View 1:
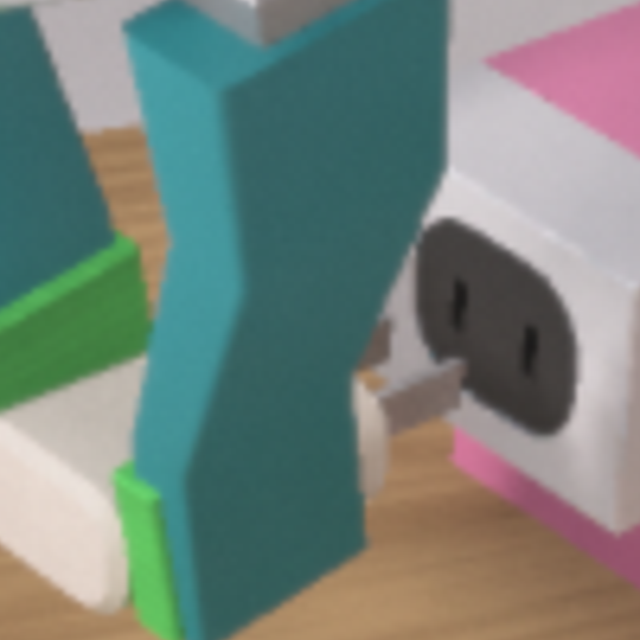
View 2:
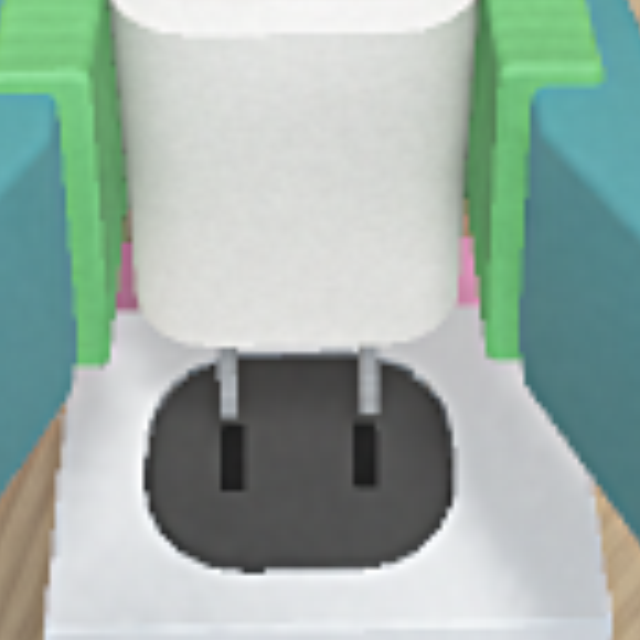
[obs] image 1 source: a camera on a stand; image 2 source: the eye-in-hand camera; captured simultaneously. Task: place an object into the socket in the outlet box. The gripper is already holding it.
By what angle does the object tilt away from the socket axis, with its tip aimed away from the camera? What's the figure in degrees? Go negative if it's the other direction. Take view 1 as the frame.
0
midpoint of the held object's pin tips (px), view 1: (424, 358)
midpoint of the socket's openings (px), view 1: (494, 328)
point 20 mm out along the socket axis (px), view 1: (365, 382)
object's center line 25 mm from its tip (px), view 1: (258, 427)
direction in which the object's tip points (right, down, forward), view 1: [0.65, -0.31, 0.69]
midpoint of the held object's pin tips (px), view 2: (298, 387)
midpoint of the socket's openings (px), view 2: (299, 456)
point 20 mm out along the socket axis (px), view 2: (297, 328)
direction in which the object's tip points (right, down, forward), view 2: [0.00, 0.78, 0.63]
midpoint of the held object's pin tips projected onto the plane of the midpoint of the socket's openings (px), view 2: (299, 455)
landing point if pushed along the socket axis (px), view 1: (494, 328)
